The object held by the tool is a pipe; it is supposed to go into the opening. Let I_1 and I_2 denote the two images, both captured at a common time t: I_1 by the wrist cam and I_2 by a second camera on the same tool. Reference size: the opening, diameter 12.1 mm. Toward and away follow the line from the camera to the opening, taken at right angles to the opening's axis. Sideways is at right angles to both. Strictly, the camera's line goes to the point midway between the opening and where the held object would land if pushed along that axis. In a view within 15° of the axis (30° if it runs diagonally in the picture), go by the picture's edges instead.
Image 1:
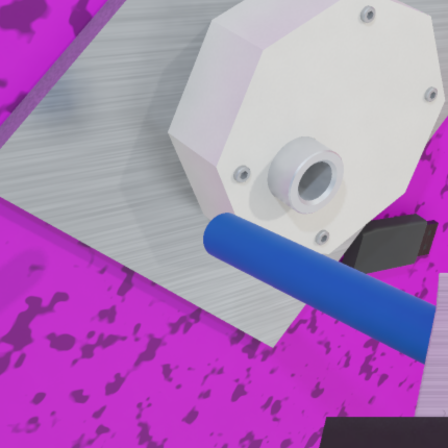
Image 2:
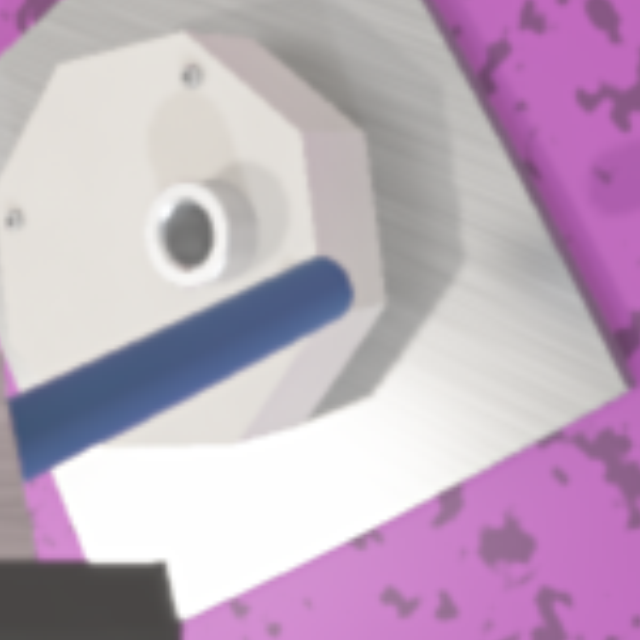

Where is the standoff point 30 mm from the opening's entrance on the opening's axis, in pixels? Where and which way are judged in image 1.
x=390, y=231

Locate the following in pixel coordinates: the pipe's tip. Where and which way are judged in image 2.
x=324, y=288

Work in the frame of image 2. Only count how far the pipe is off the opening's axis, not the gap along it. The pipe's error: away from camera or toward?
Toward the camera.

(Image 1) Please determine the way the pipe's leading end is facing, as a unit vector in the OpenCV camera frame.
[-0.73, -0.22, 0.64]

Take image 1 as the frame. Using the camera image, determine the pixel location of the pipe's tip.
x=223, y=235

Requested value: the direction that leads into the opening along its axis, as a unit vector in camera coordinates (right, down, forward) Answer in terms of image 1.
[-0.72, -0.41, 0.55]

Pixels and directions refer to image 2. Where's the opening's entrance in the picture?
x=185, y=234

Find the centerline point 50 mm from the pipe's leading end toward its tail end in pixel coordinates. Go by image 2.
x=130, y=385

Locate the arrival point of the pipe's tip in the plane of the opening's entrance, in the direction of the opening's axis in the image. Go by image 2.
x=345, y=285

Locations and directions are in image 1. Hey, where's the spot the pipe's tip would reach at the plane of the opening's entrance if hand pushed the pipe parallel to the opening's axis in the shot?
x=207, y=223

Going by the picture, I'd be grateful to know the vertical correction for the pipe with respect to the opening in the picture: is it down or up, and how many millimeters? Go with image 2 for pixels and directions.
Up, 12.2 mm

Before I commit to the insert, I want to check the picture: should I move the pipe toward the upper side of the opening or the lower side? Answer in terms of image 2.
Move it toward the upper side in the picture.

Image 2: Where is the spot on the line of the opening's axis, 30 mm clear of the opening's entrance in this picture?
x=77, y=243

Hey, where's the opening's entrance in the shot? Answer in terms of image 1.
x=317, y=182

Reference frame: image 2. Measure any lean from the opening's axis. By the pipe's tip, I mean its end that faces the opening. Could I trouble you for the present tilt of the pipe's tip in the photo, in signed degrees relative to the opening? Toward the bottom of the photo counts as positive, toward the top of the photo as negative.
-11°

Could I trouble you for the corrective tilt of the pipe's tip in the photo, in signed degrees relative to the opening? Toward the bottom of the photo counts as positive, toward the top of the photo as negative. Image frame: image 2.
+11°

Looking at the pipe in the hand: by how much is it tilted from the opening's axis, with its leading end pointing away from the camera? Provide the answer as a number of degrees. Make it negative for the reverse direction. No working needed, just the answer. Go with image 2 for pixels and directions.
-4

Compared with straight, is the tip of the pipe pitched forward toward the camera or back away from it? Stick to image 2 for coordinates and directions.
The tip is pitched forward toward the camera.

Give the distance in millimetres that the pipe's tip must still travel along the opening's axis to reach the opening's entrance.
6.6 mm

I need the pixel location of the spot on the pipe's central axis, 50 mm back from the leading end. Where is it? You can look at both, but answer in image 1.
x=354, y=298
